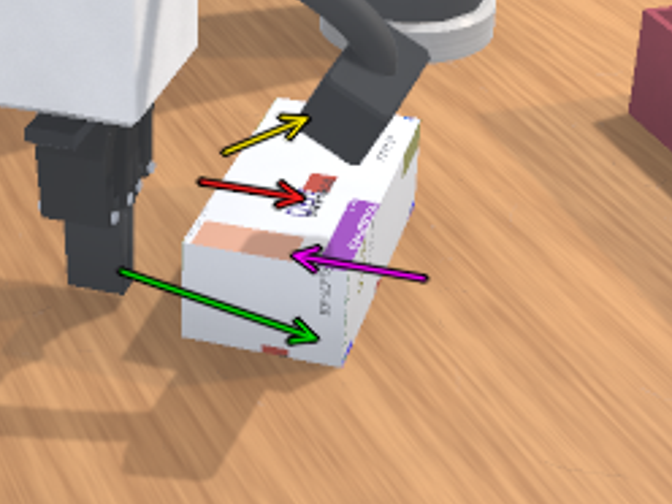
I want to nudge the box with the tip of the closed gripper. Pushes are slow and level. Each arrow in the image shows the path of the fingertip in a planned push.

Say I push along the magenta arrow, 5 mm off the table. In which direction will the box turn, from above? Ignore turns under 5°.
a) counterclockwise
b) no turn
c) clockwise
b
